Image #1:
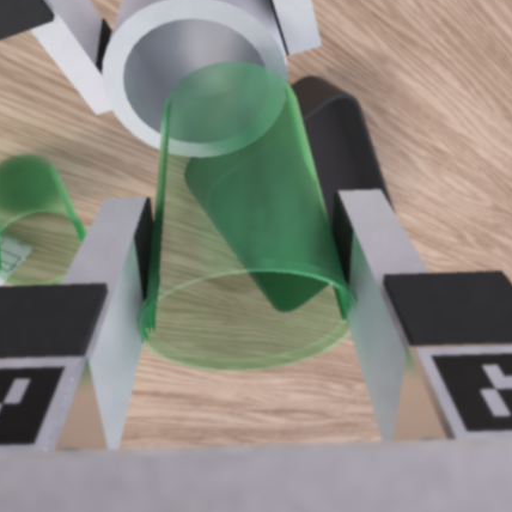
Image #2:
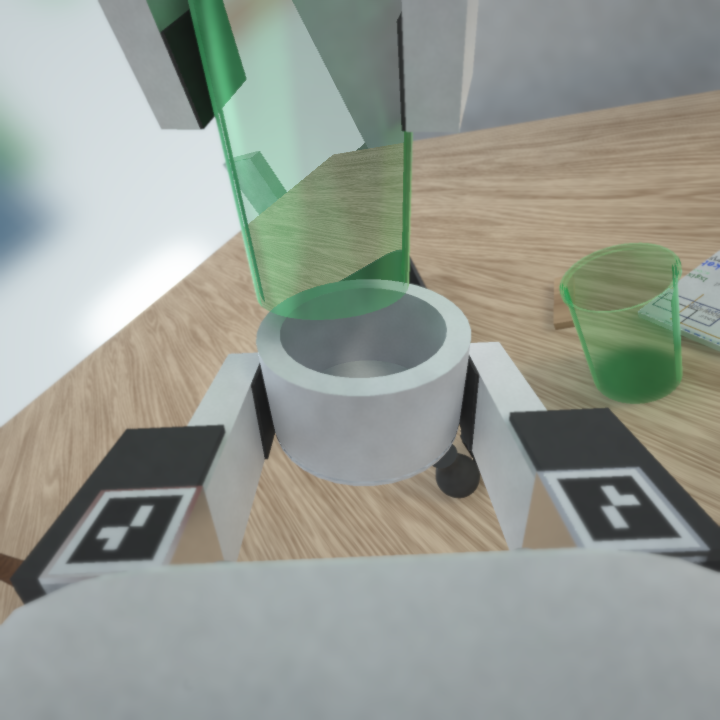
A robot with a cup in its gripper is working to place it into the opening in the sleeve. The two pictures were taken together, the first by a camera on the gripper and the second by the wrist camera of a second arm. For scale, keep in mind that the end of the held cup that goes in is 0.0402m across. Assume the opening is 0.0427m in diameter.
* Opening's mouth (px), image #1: (196,87)
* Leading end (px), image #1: (231,119)
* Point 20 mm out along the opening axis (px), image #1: (193,129)
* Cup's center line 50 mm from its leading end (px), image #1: (243,260)
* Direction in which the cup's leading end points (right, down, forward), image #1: [-0.07, -0.77, 0.64]
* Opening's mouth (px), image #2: (363,326)
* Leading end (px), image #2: (332,286)
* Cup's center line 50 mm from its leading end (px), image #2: (310,58)
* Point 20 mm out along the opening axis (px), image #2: (360,252)
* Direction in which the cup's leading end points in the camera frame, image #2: [0.06, 0.85, 0.52]
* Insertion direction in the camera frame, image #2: [0.03, 0.81, 0.59]
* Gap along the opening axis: 7 mm
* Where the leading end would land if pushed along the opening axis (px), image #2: (334,308)
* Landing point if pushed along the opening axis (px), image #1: (230,105)

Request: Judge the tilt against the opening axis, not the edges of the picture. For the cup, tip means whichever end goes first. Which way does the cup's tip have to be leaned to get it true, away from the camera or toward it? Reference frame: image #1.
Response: Away

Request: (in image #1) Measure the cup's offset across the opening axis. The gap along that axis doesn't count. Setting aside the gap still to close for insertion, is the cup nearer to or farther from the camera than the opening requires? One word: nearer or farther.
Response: farther

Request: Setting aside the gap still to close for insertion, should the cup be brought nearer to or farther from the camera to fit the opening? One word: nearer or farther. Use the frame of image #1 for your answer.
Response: nearer

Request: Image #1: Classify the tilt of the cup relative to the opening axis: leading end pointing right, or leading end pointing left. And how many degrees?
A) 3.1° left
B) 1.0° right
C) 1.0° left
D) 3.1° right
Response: A

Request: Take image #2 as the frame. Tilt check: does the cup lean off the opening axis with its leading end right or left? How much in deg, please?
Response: Right, 1.2°
